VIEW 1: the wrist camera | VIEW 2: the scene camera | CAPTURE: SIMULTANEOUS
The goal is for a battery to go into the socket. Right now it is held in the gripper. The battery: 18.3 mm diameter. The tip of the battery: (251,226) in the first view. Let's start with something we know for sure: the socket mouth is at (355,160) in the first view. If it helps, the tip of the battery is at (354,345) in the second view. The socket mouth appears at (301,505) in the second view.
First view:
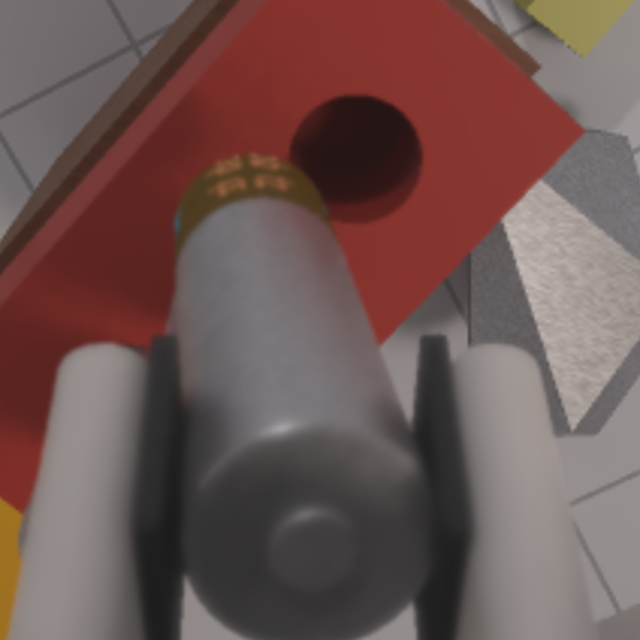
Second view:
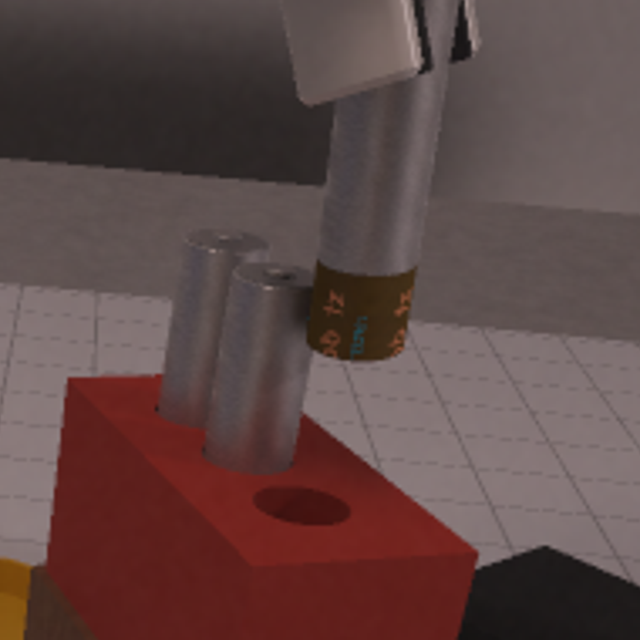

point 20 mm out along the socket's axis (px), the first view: (364,200)
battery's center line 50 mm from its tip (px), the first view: (291,434)
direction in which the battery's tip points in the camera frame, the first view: [-0.09, -0.26, 0.96]
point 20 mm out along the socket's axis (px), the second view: (321,407)
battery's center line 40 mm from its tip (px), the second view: (385,130)
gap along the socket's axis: 28.4 mm
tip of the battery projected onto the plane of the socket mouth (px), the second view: (326,483)
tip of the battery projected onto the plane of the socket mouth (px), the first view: (255,164)
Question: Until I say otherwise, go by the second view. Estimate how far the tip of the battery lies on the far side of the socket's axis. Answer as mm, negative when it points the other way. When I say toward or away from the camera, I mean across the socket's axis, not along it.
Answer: +13.7
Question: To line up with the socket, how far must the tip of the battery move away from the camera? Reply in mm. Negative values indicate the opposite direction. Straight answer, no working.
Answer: -13.7
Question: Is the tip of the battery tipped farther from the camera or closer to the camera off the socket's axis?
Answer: farther
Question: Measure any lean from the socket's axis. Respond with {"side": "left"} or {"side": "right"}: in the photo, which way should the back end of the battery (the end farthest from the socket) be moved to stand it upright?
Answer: {"side": "right"}
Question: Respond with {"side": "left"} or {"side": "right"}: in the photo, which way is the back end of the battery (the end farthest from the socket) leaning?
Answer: {"side": "left"}
